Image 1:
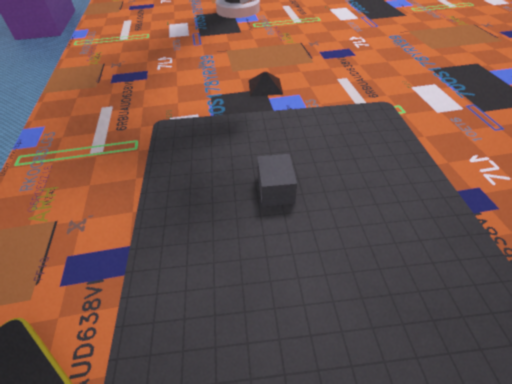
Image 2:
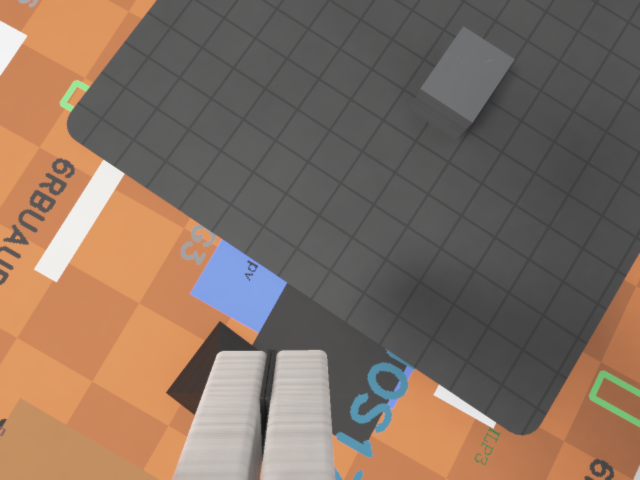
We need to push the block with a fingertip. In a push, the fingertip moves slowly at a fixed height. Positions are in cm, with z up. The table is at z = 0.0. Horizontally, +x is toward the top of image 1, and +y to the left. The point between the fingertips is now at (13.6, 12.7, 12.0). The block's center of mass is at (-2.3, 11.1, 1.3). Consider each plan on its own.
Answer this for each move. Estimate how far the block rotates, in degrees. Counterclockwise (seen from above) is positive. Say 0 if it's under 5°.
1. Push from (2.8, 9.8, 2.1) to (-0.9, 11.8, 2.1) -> 34
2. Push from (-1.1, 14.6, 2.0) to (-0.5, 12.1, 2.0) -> -38
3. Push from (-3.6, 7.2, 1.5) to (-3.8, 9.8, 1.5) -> -41
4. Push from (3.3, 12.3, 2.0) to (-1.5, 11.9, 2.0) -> 36
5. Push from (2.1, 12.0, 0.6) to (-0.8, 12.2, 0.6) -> 30
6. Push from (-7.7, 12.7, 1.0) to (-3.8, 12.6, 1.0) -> -32
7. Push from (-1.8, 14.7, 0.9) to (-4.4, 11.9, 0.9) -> 32
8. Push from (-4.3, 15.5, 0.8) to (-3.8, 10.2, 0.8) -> 30
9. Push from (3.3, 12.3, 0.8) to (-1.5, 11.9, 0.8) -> 36
